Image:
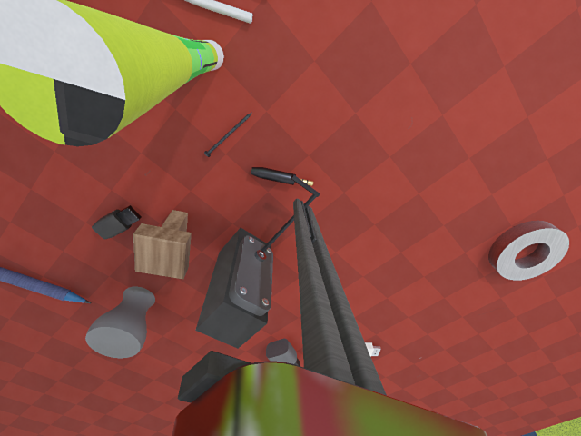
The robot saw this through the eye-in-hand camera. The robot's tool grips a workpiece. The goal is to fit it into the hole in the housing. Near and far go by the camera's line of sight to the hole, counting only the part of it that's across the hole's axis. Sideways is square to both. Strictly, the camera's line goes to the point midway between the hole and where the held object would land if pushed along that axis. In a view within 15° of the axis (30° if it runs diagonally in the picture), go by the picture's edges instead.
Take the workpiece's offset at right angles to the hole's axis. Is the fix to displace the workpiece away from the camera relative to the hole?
No
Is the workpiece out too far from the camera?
Yes
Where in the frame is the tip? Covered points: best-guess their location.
(262, 250)
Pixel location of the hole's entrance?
(261, 254)
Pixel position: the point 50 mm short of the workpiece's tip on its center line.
(307, 203)
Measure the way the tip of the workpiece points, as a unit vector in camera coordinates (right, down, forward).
[-0.63, 0.67, 0.38]
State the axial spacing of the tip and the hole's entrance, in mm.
1.1 mm
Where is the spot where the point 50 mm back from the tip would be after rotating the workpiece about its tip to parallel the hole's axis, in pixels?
(307, 204)
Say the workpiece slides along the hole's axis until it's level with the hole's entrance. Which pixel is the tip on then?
(261, 251)
